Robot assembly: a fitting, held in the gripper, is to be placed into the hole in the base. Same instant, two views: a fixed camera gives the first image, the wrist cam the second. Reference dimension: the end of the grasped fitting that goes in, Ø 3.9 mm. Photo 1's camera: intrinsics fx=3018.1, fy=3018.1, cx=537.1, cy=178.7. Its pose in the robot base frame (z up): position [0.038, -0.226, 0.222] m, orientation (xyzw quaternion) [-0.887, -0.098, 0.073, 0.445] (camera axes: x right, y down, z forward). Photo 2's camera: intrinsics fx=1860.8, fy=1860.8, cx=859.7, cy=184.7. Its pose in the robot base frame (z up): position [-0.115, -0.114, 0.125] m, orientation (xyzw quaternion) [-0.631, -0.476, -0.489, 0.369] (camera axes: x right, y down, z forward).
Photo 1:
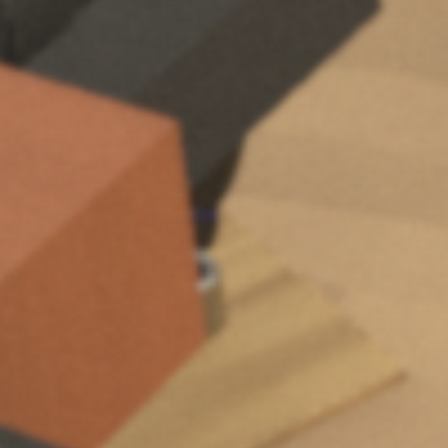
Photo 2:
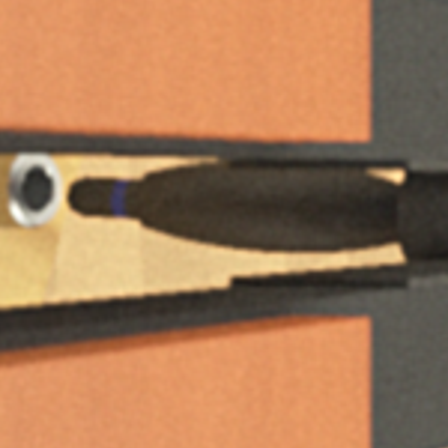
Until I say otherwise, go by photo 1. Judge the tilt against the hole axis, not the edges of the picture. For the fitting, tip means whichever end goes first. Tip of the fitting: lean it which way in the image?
Right
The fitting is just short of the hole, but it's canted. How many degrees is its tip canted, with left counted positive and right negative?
+11.9°
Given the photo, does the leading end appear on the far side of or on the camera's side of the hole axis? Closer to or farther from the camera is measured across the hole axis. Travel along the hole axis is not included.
Far side
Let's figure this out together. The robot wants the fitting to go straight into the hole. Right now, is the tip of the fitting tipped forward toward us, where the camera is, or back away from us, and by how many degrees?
Forward toward us, 9.6 degrees.
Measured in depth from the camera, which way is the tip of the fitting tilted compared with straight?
Toward the camera
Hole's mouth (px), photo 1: (189, 269)
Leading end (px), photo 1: (199, 246)
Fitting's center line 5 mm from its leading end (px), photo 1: (203, 207)
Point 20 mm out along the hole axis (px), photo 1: (168, 126)
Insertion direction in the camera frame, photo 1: [0.04, 0.80, 0.59]
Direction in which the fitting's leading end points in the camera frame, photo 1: [-0.13, 0.90, 0.42]
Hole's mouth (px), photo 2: (38, 188)
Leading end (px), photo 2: (72, 195)
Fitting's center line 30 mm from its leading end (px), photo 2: (399, 213)
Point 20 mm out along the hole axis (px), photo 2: (232, 189)
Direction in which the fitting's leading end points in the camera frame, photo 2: [-1.00, -0.05, -0.01]
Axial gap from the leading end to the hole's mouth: 2.3 mm
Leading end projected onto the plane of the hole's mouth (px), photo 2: (50, 195)
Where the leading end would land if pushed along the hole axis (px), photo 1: (201, 262)
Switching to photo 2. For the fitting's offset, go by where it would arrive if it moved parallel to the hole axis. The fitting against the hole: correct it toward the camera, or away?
toward the camera
